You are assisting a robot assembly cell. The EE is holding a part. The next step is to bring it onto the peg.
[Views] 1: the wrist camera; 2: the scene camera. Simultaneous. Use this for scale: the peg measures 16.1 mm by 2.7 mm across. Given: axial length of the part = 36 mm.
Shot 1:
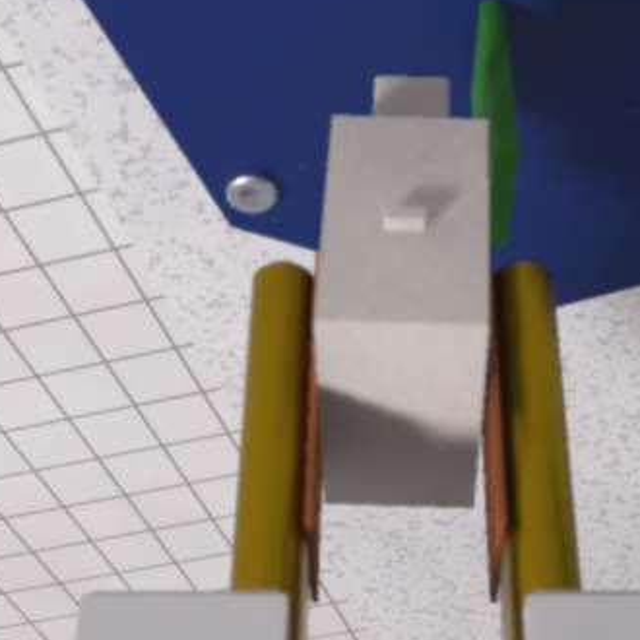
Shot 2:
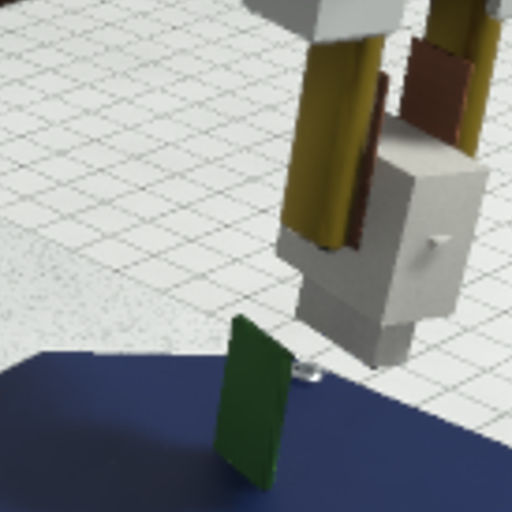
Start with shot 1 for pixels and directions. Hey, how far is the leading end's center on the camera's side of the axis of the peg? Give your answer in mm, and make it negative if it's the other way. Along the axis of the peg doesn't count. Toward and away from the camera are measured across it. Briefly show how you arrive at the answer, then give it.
Shot 1: leading end at [411, 150], peg at [502, 202]
Shot 2: leading end at [349, 340], peg at [263, 333]
Let g be the gap along the axis, d the offset away from shot 1's camera, and s the offset to the right in shot 1
s ≈ -9.5 mm
In shot 1 it looks -6.5 mm out along the axis: 0.71 g + 0.7 d + 0.03 s = -6.5
In shot 2 it looks 13.8 mm across the axis (right is positive): -0.71 d - 0.7 s = 13.8
Solving: g = 1.2 mm, d = -10.1 mm
Answer: 10.1
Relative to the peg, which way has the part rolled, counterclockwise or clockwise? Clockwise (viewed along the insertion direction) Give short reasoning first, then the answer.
Across its leading end, its midline runs from [376, 149] to [446, 151]
Matched to the peg, that would run from [376, 148] to [446, 152]
So it's rolled about 2° counterclockwise
Answer: counterclockwise
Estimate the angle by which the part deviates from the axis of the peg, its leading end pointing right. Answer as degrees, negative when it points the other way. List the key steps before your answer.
Leading end at [411, 150]
30 mm back along its center line: [402, 372]
If it were straight, that would be at [423, 371]
The difference has a component of 20.9 px left
At about 10.68 px/mm, that's 20.9 / 10.68 = 2.0 mm
Its rear end leans asin(2.0 / 30) = 4° that way, so its leading end points right
Answer: 4
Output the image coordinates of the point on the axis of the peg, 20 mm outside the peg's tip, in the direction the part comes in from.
[517, 339]
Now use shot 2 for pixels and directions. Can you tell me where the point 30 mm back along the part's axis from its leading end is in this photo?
[387, 173]
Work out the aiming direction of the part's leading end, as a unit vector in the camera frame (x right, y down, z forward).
[-0.07, 0.89, 0.46]
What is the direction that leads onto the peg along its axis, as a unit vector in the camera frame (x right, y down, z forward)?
[-0.02, 0.87, 0.49]
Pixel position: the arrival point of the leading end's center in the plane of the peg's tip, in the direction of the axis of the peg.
[348, 346]
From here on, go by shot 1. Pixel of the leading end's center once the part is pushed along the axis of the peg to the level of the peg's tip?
[410, 143]
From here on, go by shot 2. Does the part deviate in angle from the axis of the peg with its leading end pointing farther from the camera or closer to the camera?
closer
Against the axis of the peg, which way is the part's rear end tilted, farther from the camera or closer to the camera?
farther
